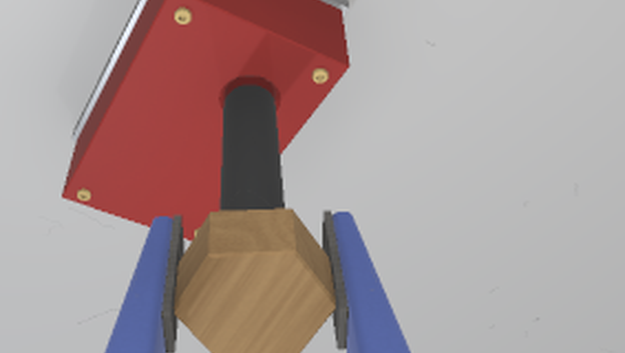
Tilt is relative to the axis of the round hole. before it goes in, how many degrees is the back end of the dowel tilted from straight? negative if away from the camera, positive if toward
+12°
